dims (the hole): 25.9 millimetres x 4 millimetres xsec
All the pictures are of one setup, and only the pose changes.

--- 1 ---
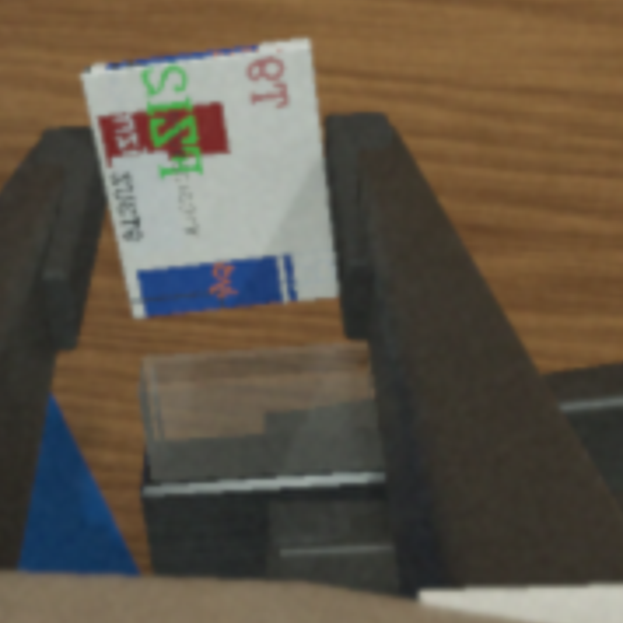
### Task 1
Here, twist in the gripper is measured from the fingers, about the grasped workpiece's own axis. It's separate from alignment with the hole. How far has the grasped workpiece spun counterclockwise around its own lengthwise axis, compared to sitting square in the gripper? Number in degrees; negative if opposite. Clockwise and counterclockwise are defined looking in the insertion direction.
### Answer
0
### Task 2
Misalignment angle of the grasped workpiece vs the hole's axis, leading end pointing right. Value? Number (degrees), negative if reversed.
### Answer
3
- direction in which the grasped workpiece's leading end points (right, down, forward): [0.14, 0.86, 0.49]

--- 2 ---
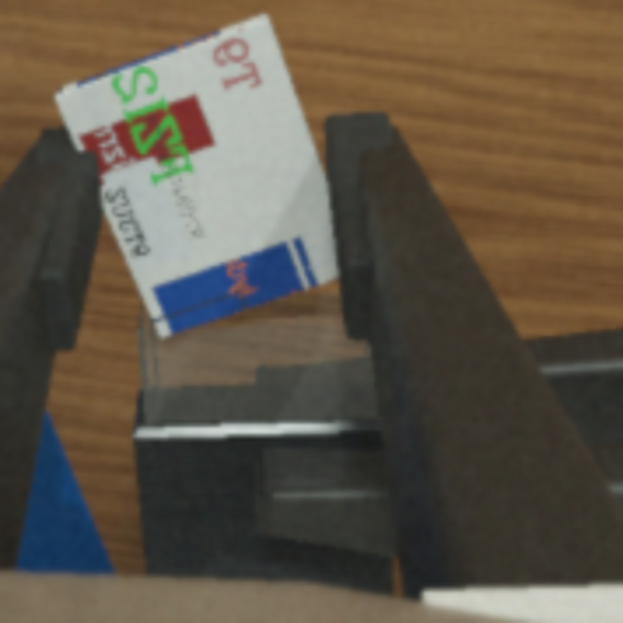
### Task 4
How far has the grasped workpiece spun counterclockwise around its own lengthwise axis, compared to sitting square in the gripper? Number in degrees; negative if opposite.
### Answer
5
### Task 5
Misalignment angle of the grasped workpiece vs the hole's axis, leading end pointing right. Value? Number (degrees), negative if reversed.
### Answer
17
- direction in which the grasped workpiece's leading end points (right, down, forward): [0.34, 0.86, 0.39]

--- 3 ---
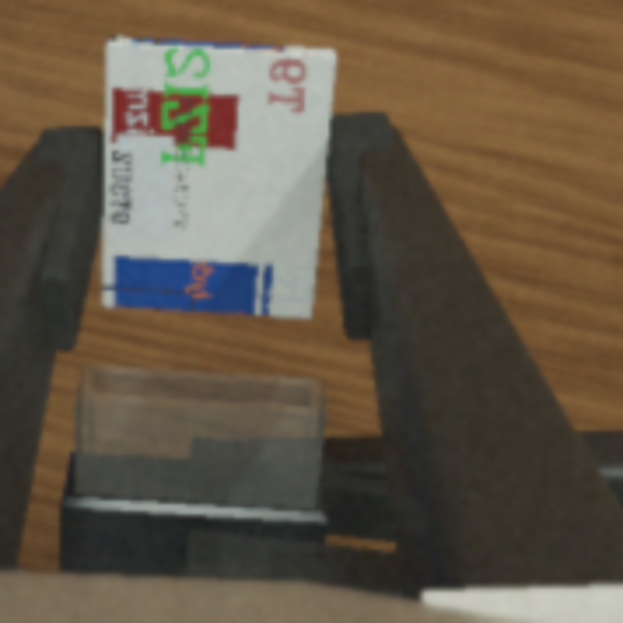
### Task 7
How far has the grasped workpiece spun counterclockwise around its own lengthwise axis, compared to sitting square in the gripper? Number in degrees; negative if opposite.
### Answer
0
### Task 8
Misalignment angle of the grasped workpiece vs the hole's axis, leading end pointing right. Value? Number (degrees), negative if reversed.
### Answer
0
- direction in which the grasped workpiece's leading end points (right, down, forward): [-0.05, 0.91, 0.41]

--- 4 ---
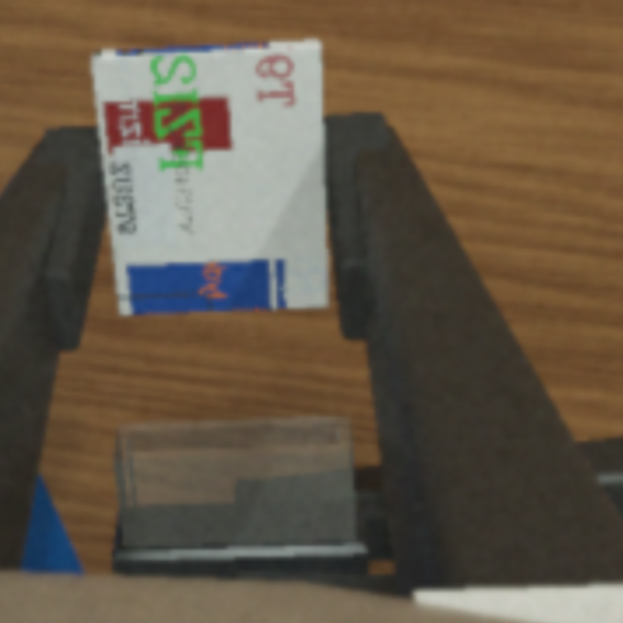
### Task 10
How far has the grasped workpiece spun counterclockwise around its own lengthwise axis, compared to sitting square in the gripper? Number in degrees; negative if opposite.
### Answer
0
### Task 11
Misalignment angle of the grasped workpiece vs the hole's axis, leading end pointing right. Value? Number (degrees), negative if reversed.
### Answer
0
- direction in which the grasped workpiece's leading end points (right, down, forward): [0.06, 0.90, 0.44]

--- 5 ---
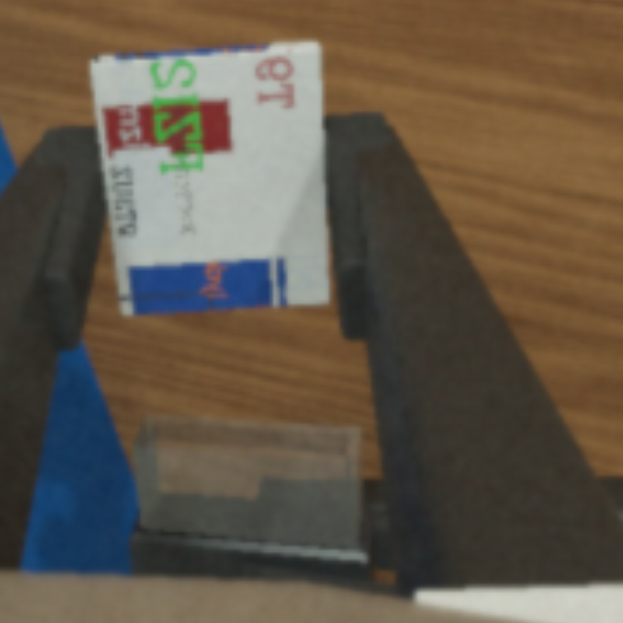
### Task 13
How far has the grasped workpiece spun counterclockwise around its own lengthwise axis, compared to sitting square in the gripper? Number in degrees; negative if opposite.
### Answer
1
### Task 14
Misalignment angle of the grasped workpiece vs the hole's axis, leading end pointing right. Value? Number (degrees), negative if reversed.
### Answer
1
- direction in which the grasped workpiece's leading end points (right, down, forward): [0.07, 0.88, 0.47]

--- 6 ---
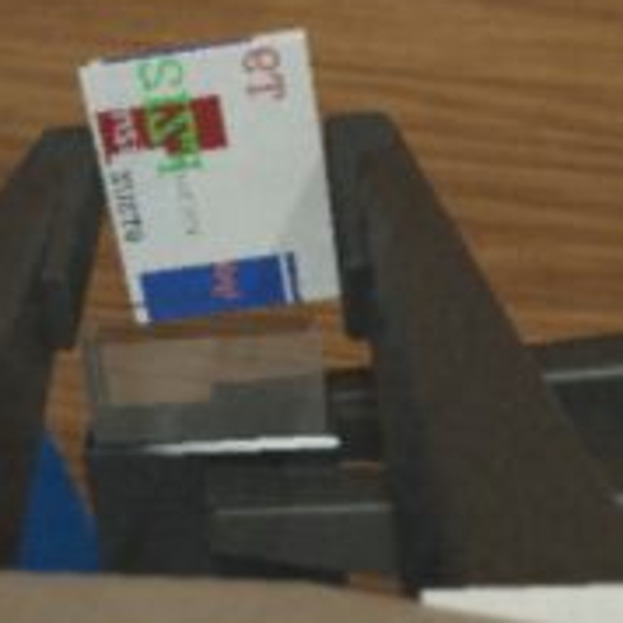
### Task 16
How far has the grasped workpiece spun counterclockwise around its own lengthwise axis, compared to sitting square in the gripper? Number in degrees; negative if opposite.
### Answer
0
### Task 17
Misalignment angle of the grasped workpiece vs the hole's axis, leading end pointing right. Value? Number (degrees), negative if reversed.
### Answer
4
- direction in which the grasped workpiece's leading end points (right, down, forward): [0.17, 0.89, 0.42]

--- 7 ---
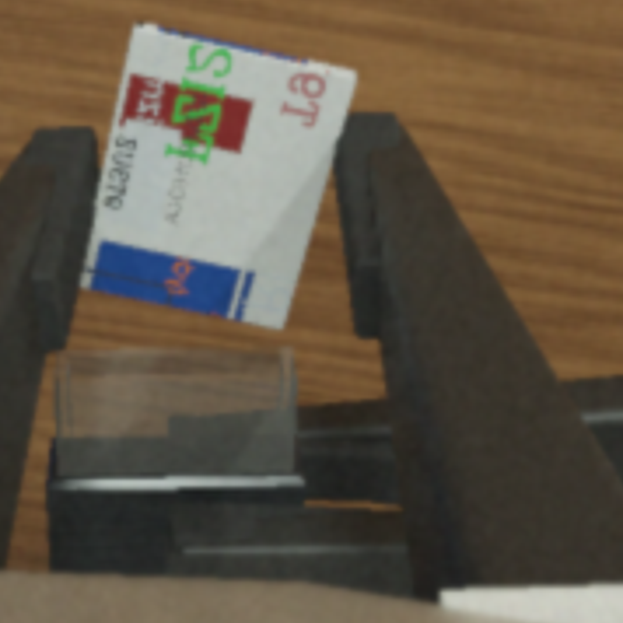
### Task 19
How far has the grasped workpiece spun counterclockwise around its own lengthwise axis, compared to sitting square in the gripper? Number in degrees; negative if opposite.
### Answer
0
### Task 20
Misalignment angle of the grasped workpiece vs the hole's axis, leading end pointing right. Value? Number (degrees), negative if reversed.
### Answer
-12
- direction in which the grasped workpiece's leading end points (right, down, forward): [-0.22, 0.89, 0.40]

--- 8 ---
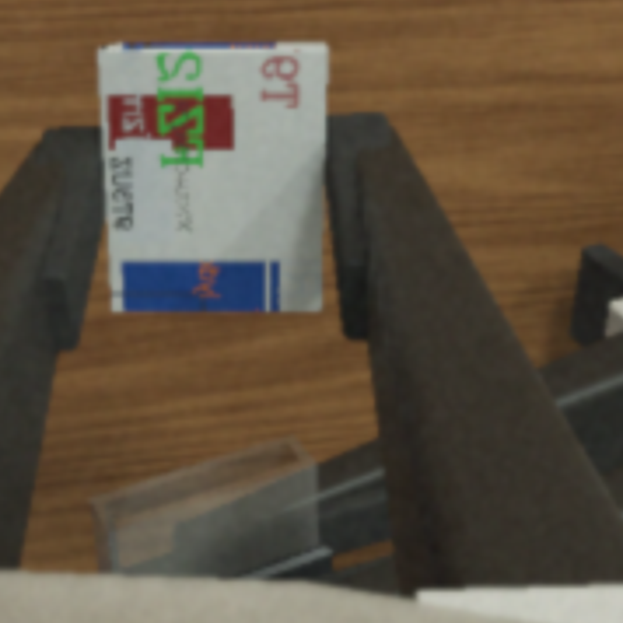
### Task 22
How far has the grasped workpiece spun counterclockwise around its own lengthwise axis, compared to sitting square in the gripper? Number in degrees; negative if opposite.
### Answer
0
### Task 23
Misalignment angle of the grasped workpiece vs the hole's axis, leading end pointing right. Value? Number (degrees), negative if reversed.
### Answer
-2
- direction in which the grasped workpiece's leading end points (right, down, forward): [0.02, 0.91, 0.42]
